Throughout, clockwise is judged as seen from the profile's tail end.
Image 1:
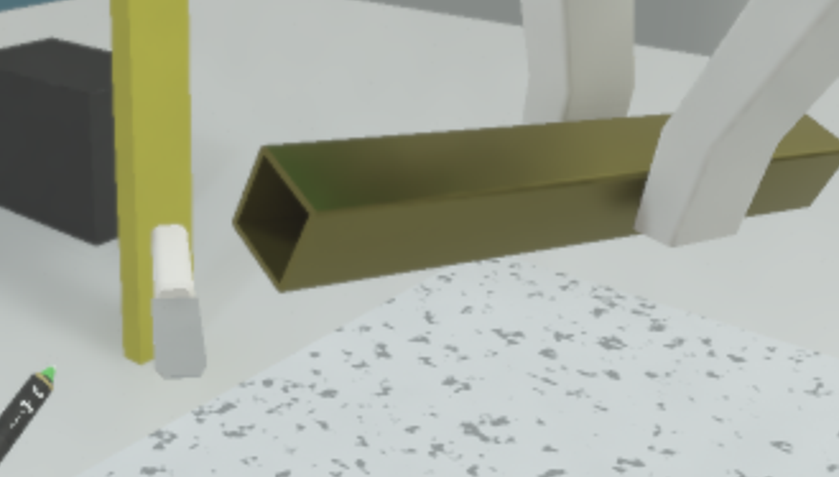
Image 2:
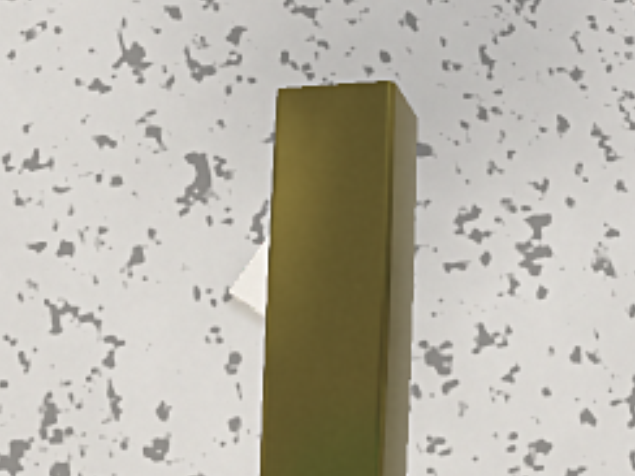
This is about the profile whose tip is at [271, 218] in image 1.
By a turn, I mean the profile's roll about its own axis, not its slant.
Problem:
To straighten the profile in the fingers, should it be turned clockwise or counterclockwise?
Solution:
clockwise
